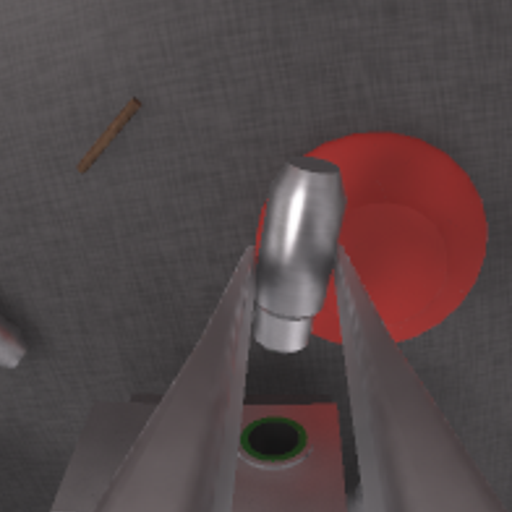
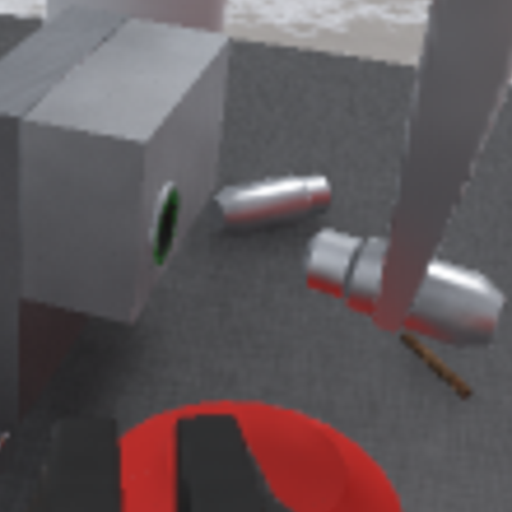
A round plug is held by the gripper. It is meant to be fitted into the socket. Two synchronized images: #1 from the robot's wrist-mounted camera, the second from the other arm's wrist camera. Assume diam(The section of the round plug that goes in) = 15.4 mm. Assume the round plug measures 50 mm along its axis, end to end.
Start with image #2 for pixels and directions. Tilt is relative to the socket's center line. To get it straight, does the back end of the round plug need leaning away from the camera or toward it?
Away from the camera
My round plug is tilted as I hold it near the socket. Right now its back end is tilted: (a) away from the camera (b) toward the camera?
b
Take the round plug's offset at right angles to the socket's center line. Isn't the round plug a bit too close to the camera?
Yes
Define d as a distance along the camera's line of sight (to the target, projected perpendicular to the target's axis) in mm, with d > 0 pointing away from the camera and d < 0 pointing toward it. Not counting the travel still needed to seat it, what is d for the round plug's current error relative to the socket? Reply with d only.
-3.9
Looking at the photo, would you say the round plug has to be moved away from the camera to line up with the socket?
Yes
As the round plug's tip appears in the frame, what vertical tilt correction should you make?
Tip tilted down
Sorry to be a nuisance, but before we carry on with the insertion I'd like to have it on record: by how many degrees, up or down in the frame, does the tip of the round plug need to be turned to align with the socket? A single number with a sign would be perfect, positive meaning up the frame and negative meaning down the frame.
-5°
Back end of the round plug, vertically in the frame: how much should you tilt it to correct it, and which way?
5°, up
